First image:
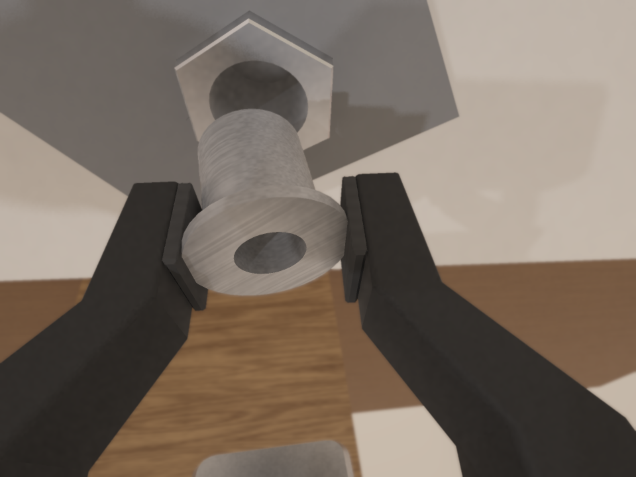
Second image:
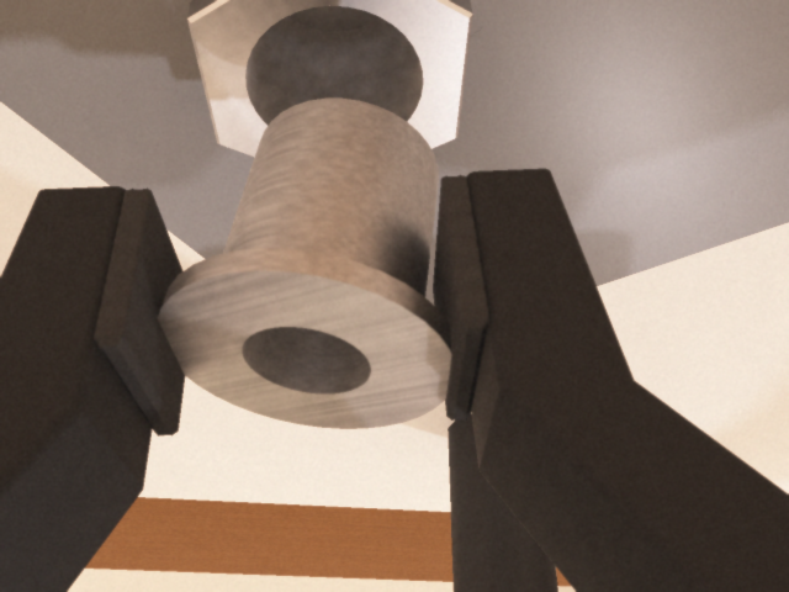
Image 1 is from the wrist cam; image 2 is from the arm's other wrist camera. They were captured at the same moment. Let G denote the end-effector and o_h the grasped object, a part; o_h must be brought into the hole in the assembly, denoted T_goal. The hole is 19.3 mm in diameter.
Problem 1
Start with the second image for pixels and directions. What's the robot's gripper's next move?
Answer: Tilt the part's rear end 10° right, pivoting on its leading end. Shift the part 1 mm left. Then guide it straight in.
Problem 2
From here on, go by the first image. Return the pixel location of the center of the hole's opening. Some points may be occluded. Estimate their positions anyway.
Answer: (259, 107)
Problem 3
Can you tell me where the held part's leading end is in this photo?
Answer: (250, 152)
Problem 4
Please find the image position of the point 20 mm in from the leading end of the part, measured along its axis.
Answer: (268, 243)
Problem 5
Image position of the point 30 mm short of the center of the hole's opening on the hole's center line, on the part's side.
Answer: (253, 229)
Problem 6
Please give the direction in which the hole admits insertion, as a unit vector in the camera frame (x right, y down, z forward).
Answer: [-0.06, -0.82, 0.58]
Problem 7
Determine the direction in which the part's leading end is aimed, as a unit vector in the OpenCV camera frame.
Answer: [-0.23, -0.80, 0.56]
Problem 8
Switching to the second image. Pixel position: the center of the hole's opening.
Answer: (335, 86)
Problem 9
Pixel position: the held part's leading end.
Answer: (348, 171)
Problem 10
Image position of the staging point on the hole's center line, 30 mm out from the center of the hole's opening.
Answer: (339, 314)
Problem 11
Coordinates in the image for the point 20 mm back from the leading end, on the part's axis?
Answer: (310, 342)
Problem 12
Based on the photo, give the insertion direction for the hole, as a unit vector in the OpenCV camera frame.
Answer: [-0.06, -0.82, 0.58]
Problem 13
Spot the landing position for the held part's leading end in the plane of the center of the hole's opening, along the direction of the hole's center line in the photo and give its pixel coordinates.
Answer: (345, 86)
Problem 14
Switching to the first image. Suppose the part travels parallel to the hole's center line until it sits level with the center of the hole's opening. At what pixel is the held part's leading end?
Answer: (253, 107)
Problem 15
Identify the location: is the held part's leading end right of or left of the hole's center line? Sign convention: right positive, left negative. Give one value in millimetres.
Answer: -1
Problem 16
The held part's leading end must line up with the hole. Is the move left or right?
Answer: right
